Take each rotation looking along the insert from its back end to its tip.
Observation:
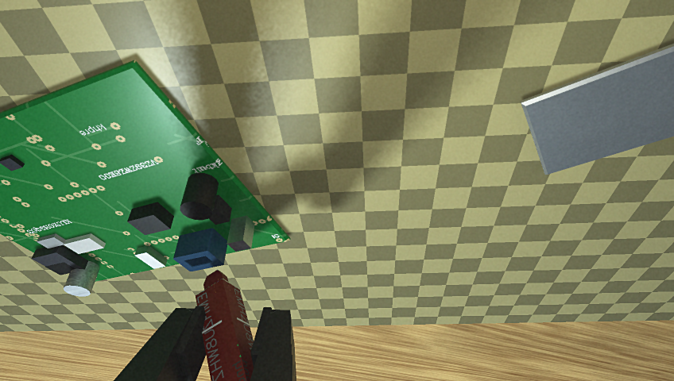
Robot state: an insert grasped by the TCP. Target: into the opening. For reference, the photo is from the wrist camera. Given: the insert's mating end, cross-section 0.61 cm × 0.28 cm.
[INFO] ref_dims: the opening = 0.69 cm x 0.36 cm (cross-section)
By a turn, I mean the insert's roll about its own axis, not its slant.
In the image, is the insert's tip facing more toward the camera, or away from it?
away

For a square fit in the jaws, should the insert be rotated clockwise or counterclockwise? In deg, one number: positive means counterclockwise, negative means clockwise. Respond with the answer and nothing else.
-21.7

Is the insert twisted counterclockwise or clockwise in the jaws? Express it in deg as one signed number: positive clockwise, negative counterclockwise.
-21.7
